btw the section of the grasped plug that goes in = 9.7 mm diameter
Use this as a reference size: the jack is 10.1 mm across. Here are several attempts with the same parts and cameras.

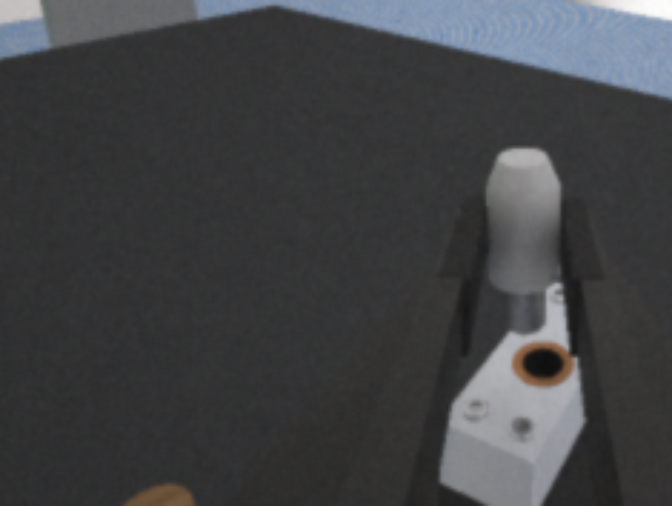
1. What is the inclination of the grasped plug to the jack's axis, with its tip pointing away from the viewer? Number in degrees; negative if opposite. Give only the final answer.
-3
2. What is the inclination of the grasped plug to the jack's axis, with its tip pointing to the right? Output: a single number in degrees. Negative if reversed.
+3
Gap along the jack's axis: 11.5 mm

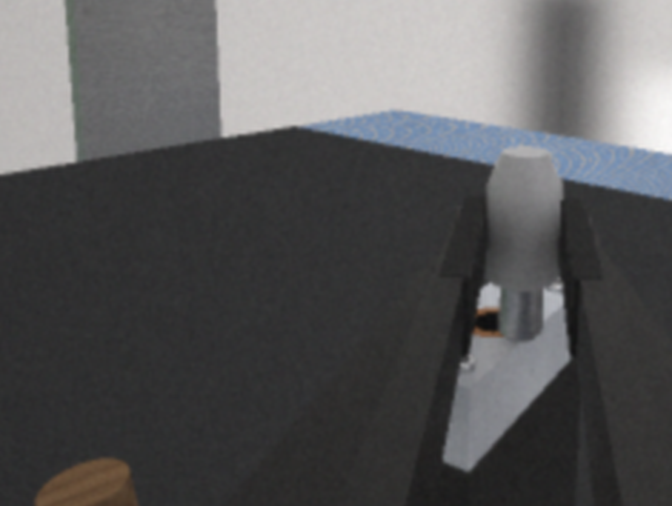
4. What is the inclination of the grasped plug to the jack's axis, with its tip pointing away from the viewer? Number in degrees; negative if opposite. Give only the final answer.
0
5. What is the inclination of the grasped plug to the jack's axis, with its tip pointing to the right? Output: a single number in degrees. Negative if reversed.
0
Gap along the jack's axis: 1.6 mm

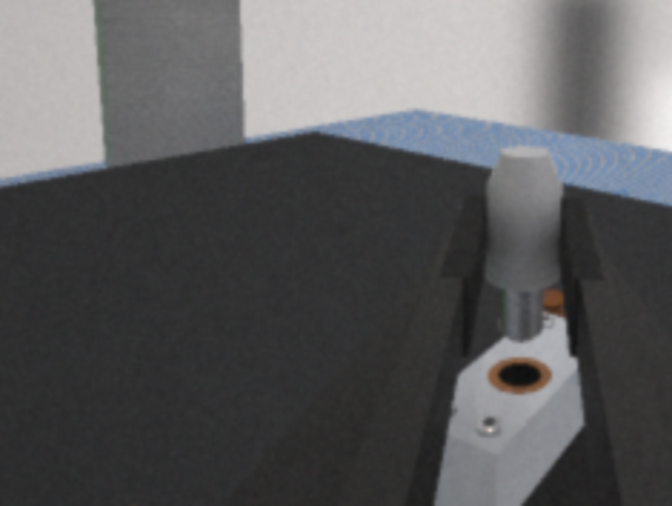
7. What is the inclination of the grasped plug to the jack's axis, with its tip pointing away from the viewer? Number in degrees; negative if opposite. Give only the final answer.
0
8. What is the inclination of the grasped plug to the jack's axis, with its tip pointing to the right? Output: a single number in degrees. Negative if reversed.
0
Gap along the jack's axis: 11.8 mm

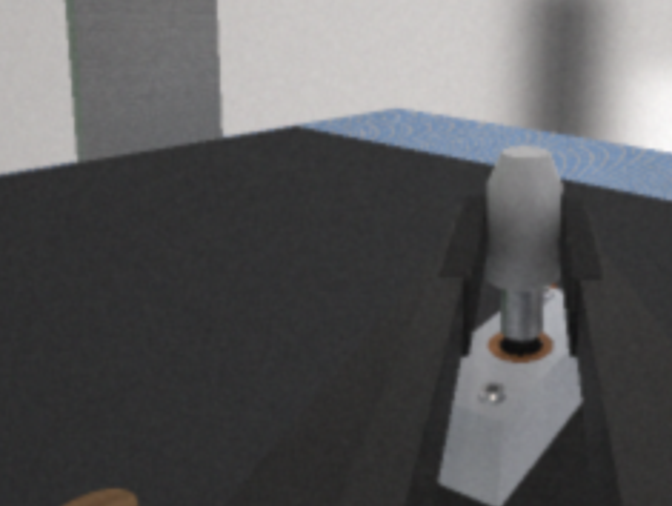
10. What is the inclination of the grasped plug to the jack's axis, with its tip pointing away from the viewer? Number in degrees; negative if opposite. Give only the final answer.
0
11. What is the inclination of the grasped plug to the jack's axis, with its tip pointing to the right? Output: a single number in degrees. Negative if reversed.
+1
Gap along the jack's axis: 2.5 mm

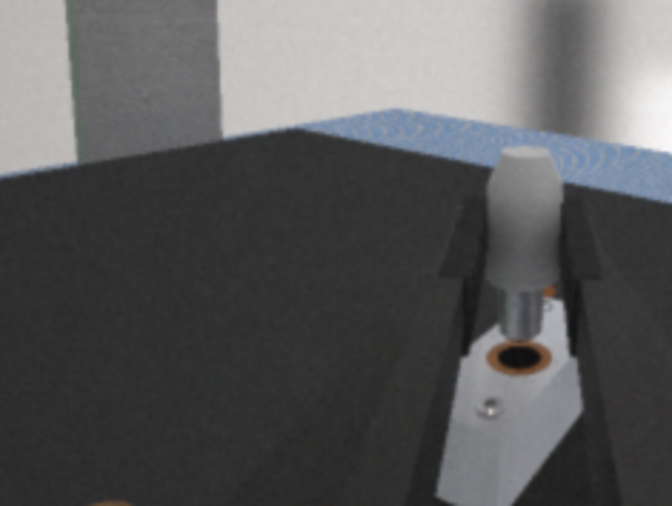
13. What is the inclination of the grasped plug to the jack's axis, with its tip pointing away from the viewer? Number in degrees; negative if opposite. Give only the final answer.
0
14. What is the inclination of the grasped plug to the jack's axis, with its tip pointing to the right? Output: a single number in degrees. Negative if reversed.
0
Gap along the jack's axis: 5.5 mm

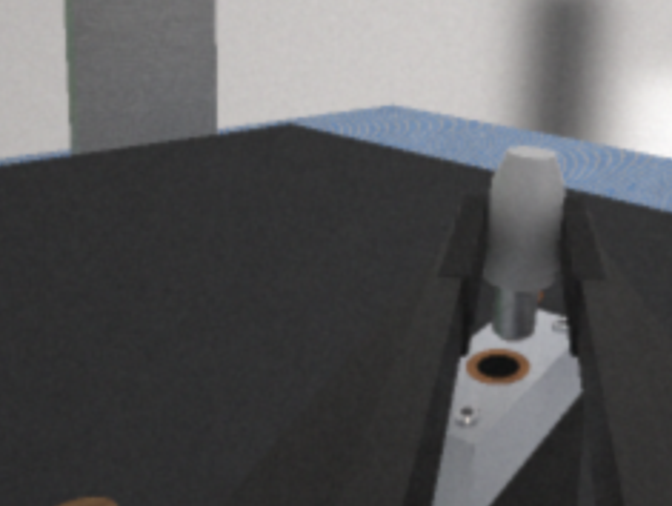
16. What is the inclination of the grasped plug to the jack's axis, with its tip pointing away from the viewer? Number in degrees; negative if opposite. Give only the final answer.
0
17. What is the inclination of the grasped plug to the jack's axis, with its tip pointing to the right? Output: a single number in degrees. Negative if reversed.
-2
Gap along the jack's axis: 9.7 mm

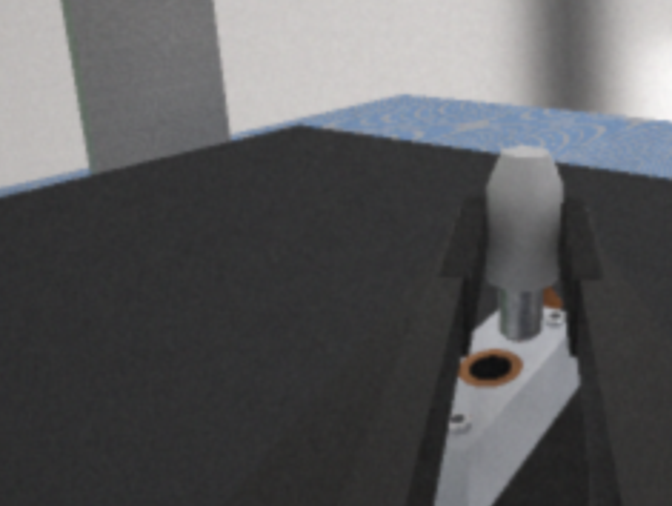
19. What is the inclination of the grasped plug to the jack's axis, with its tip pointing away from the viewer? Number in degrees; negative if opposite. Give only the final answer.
-2
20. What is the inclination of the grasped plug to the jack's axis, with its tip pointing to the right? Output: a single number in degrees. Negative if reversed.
-4
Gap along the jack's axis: 9.4 mm

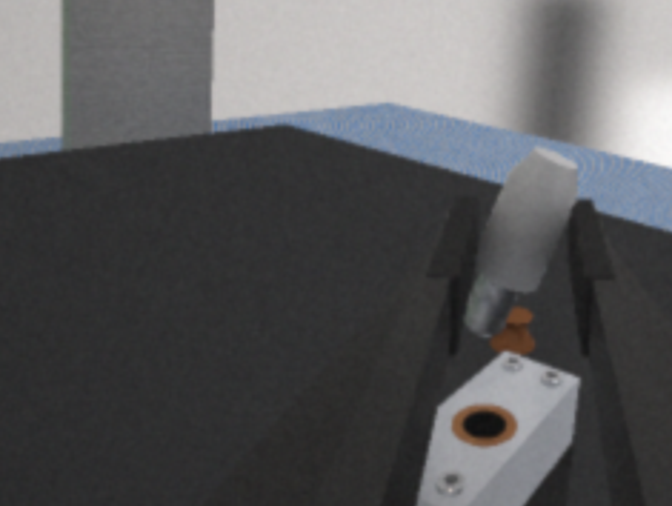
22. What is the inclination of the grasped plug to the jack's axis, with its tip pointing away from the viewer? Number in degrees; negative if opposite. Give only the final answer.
0
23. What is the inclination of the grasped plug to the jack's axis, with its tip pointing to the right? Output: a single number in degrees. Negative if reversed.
-18
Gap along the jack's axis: 22.3 mm
